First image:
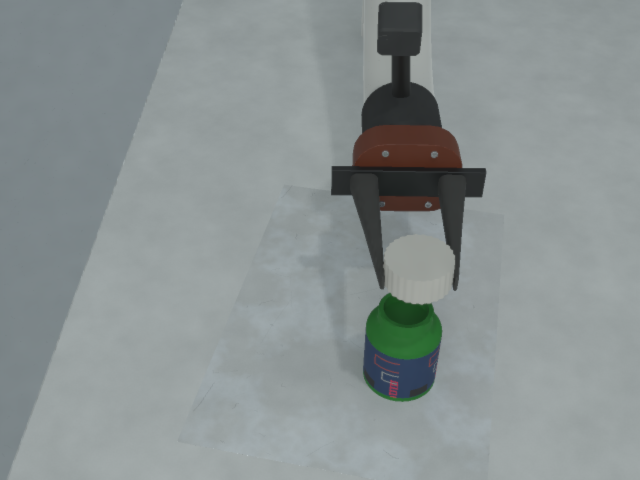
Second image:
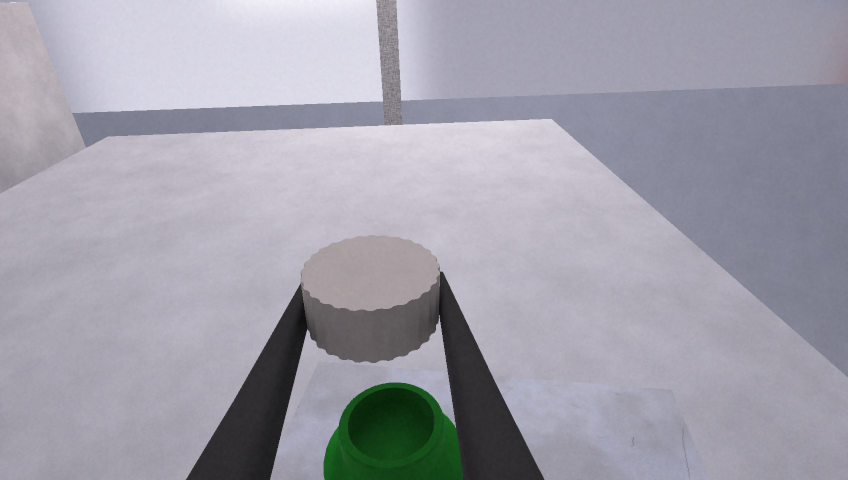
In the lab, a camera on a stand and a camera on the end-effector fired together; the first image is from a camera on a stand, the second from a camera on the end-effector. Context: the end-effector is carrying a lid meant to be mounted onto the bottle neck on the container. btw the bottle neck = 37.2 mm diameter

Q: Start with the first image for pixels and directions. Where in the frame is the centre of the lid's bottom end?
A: (417, 279)
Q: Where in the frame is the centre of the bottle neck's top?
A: (406, 308)
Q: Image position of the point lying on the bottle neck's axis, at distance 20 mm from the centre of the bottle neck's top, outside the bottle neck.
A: (408, 286)
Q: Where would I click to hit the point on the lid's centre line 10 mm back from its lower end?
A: (418, 267)
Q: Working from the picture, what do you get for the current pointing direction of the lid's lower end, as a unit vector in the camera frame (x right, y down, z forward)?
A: [0.03, 0.76, 0.65]
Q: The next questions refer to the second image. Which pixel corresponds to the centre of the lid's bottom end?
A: (373, 316)
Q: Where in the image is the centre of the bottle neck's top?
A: (391, 421)
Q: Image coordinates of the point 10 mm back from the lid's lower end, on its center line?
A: (372, 291)
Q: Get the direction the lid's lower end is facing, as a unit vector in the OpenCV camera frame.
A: [-0.01, 0.87, 0.49]
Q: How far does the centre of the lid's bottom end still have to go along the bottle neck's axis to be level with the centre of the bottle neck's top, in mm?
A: 37.6 mm
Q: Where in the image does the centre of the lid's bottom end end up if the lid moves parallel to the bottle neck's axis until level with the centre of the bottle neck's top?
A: (381, 395)
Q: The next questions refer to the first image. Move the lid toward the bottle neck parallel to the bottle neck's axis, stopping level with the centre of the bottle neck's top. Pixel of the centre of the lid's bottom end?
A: (412, 321)
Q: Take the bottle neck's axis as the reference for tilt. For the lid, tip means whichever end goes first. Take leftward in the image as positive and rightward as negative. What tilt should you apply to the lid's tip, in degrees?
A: 2°
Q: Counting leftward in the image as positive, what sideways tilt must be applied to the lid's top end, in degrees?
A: -2°
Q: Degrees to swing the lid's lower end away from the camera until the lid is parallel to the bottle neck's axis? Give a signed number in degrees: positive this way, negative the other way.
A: 0
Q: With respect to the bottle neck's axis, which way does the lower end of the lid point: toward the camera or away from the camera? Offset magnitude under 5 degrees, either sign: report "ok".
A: ok
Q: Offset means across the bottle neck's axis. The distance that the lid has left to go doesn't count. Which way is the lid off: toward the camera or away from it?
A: Toward the camera, 11.0 mm.
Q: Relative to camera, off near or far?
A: Near
